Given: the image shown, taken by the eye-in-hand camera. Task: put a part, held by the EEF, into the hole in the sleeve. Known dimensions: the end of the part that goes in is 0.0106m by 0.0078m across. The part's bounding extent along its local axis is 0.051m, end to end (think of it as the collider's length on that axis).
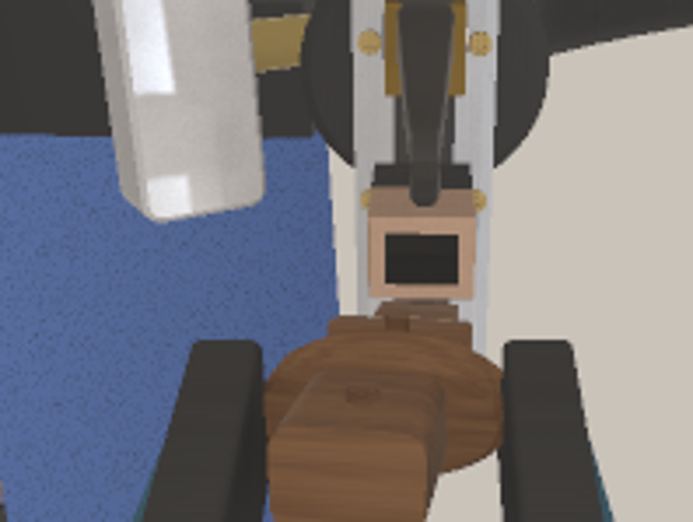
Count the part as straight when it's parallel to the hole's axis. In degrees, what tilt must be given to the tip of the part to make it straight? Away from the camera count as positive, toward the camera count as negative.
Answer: -9°
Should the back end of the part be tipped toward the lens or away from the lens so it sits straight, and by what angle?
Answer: Away from the lens, 9°
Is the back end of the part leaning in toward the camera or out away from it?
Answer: toward
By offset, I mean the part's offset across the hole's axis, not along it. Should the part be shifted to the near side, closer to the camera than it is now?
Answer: Yes
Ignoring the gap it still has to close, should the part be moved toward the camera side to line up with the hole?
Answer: Yes
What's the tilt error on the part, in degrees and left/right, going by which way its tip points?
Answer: 8° right
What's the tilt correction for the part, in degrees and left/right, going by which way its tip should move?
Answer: 8° left
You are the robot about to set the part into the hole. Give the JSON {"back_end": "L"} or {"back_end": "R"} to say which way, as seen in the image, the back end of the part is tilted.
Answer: {"back_end": "L"}
